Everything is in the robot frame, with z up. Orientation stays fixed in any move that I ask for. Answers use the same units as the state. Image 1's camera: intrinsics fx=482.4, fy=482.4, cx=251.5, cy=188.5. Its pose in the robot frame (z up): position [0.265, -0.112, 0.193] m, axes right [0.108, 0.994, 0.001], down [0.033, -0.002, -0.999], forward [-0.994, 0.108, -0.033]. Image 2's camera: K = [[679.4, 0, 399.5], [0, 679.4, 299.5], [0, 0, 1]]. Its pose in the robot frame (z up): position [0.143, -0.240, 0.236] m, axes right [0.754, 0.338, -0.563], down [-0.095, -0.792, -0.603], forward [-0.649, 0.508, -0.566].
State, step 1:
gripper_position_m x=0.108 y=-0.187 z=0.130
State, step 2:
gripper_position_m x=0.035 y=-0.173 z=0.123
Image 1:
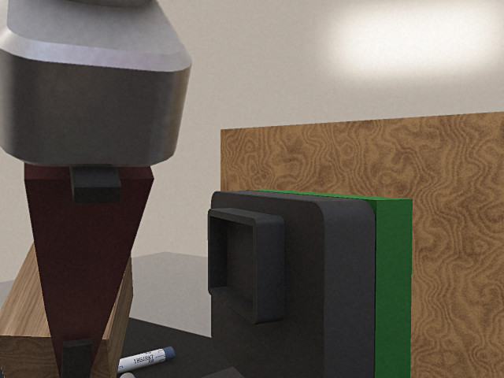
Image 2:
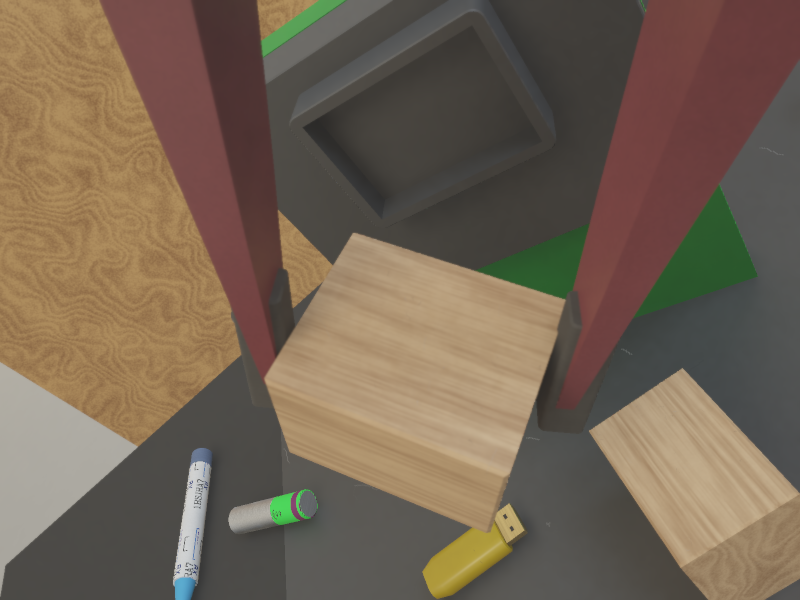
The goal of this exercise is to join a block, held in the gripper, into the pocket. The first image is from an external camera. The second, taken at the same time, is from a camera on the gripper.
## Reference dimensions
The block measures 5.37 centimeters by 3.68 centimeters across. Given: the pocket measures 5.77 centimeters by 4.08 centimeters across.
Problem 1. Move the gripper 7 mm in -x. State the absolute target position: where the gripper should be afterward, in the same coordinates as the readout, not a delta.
x=0.028 y=-0.173 z=0.123
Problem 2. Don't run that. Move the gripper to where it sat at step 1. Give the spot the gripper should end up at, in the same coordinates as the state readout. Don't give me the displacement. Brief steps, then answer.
Now at x=0.035 y=-0.173 z=0.123
Move by x=0.073 y=-0.014 z=0.007
x: 0.035 + 0.073 = 0.108
y: -0.173 - 0.014 = -0.187
z: 0.123 + 0.007 = 0.130
=> x=0.108 y=-0.187 z=0.130
